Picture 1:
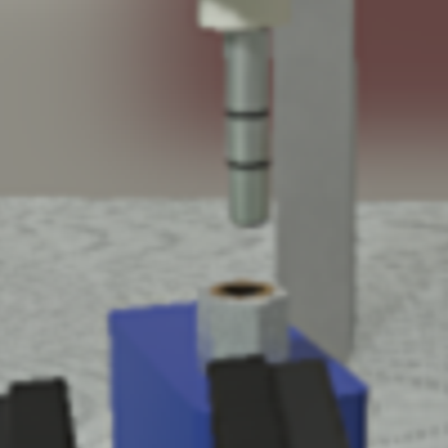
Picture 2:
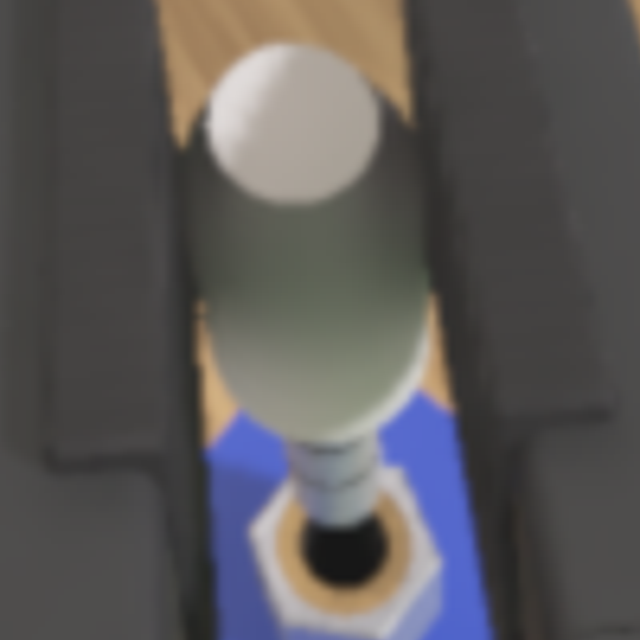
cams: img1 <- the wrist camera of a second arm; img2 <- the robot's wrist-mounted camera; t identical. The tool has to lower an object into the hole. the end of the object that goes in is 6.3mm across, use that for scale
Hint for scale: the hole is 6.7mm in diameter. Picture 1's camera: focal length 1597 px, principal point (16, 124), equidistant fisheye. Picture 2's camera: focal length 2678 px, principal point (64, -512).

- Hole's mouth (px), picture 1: (242, 289)
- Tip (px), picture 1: (249, 224)
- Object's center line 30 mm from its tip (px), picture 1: (245, 23)
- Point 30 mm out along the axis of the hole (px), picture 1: (239, 92)
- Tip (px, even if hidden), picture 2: (335, 482)
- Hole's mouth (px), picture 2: (343, 544)
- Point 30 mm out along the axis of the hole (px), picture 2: (327, 409)
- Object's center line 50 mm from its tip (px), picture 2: (303, 204)
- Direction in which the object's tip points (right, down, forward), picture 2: [0.12, 0.60, 0.79]
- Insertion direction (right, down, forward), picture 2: [0.12, 0.60, 0.79]
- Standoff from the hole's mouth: 10.2 mm
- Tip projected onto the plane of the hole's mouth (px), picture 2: (341, 524)
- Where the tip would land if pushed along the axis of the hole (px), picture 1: (250, 290)

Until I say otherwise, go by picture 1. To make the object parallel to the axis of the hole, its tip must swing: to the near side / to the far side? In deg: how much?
0 deg

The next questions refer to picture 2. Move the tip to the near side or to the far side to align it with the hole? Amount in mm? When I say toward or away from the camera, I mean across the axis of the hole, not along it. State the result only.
Near side, 1.4 mm
